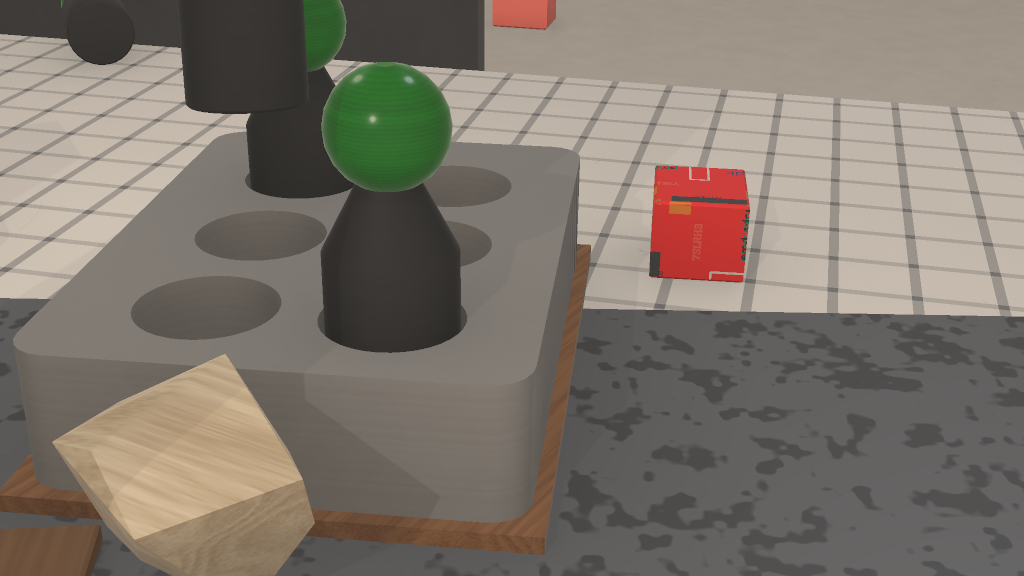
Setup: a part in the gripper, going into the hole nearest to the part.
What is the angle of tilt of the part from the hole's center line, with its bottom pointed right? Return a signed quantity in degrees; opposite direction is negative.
0
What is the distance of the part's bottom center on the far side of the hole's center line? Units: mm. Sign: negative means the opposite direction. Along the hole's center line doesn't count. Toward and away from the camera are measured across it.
6.3
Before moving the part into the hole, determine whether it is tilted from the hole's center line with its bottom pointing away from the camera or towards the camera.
Towards
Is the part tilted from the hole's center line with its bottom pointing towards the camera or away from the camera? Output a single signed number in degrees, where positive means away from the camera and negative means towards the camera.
-7
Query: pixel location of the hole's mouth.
(261, 234)
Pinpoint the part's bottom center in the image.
(248, 103)
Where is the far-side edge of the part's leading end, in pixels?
(247, 94)
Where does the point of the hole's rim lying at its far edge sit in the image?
(259, 210)
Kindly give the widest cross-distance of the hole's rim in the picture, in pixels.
132 px
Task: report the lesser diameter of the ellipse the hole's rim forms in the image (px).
49 px
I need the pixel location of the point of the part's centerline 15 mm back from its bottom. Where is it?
(242, 22)
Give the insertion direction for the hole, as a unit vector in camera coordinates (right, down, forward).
[-0.01, 0.91, 0.42]
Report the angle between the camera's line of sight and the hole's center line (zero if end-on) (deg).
68 deg
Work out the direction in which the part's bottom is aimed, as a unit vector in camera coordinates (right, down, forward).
[0.01, 0.95, 0.30]
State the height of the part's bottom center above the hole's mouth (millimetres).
23.8 mm
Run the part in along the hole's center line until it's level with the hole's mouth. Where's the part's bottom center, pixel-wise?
(256, 222)
